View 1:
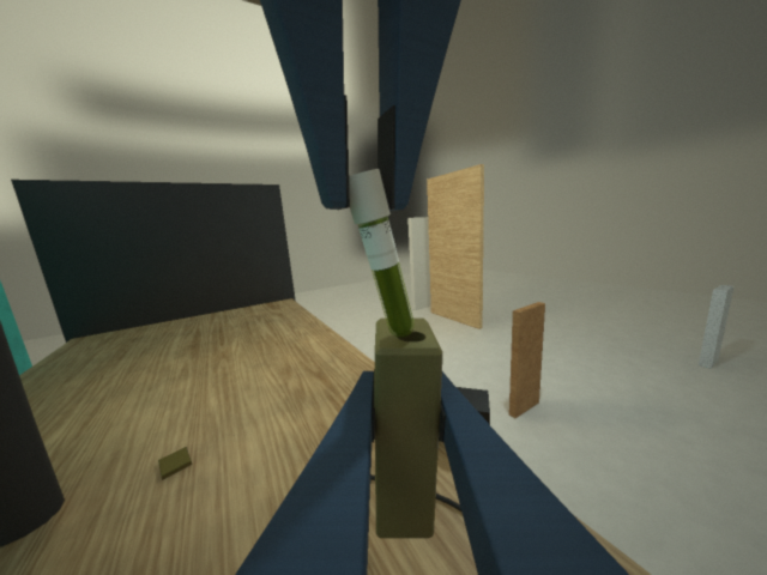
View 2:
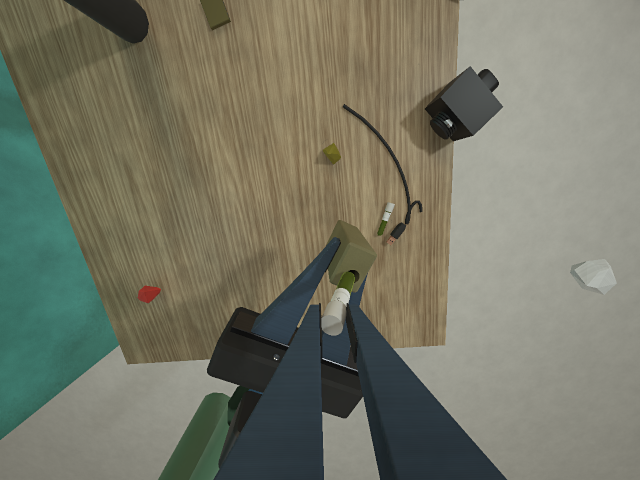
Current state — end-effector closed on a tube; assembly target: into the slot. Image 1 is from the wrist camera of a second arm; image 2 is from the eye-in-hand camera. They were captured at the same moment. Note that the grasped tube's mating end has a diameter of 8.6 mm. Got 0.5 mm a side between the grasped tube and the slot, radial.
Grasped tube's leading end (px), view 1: (404, 335)
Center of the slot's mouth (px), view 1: (411, 336)
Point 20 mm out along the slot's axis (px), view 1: (412, 275)
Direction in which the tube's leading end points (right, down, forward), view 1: [0.26, 0.91, 0.33]
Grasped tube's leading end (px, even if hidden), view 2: (349, 275)
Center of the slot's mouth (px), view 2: (352, 276)
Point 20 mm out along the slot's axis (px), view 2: (357, 292)
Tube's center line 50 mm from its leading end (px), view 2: (331, 325)
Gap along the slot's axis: 0.4 mm
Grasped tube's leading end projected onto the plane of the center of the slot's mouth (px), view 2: (348, 275)
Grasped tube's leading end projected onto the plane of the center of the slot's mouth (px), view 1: (404, 336)
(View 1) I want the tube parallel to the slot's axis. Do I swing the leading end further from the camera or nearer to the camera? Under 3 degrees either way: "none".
Nearer
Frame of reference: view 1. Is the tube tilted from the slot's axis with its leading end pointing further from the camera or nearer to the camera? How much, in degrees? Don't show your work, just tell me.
Further, 9 degrees
